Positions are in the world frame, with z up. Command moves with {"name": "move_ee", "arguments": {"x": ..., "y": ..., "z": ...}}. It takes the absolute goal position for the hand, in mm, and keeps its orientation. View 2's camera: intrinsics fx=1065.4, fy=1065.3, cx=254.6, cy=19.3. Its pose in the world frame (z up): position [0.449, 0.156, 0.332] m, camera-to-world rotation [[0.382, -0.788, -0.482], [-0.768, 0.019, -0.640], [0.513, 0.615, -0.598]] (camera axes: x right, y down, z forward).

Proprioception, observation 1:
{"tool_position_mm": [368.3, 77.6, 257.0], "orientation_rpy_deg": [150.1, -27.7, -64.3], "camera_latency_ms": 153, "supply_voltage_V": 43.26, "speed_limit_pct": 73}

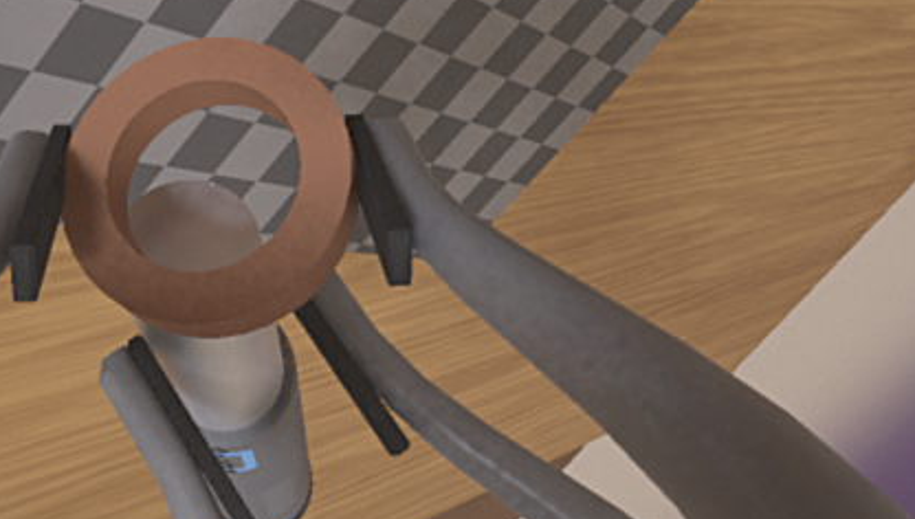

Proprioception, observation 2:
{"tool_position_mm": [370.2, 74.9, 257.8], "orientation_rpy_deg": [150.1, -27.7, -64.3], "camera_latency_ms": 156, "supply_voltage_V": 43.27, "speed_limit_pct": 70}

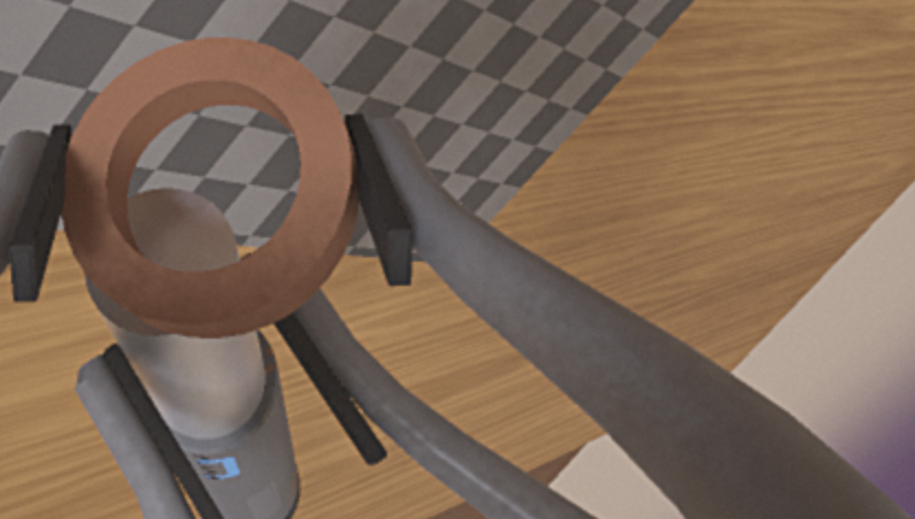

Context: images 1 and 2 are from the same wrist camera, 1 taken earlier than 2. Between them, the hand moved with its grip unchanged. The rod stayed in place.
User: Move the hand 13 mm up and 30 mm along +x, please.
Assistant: {"name": "move_ee", "arguments": {"x": 400.2, "y": 74.9, "z": 270.8}}
